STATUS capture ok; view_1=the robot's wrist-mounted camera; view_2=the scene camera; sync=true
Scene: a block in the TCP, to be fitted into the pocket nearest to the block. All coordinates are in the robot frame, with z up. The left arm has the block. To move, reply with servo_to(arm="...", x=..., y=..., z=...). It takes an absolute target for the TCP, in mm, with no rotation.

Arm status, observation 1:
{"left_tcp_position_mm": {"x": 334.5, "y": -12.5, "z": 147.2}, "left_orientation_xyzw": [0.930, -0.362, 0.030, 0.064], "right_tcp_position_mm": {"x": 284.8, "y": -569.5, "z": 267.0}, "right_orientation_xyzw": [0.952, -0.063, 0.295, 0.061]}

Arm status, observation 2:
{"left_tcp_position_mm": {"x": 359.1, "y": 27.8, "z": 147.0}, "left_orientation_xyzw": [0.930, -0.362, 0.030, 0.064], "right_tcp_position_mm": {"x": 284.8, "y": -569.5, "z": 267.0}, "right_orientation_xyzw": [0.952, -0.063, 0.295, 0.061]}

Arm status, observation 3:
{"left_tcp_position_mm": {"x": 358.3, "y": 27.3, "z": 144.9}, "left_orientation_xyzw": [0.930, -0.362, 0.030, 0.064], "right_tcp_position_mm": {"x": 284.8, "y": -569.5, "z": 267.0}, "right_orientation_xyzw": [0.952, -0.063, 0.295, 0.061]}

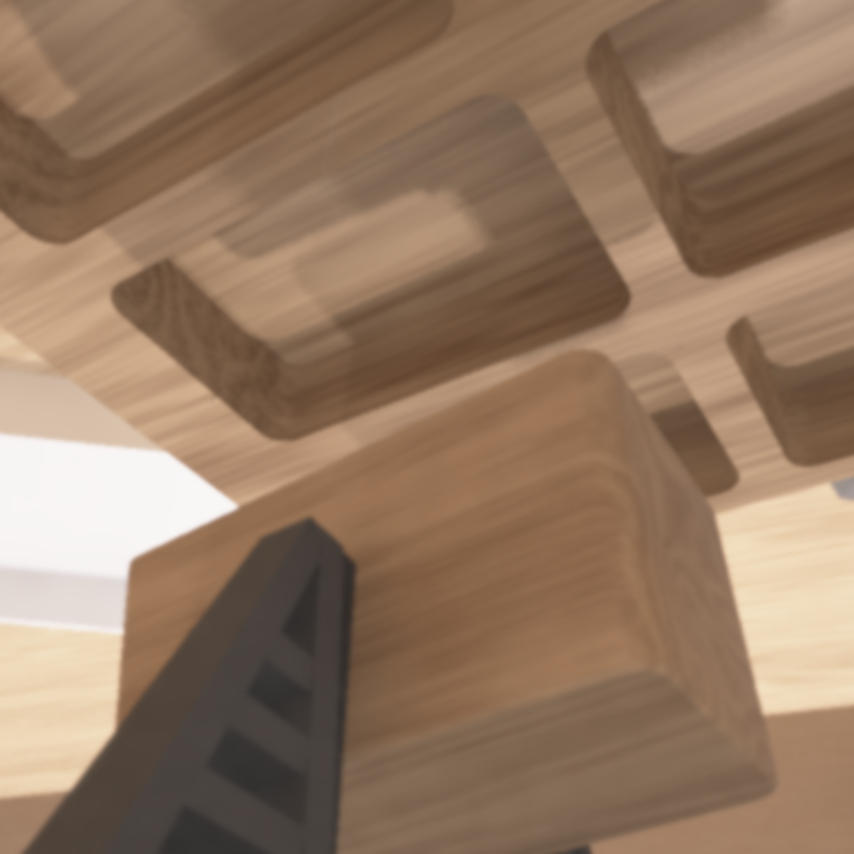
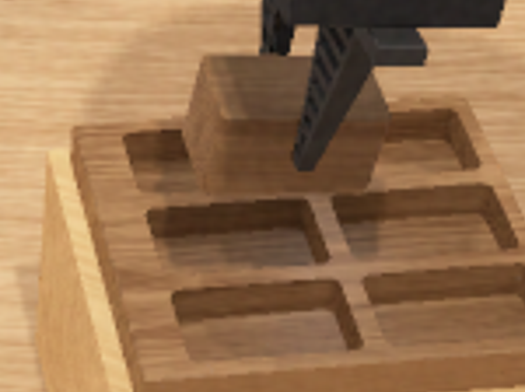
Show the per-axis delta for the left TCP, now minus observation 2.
{"x": -0.8, "y": -0.5, "z": -2.1}
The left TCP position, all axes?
{"x": 358.3, "y": 27.3, "z": 144.9}
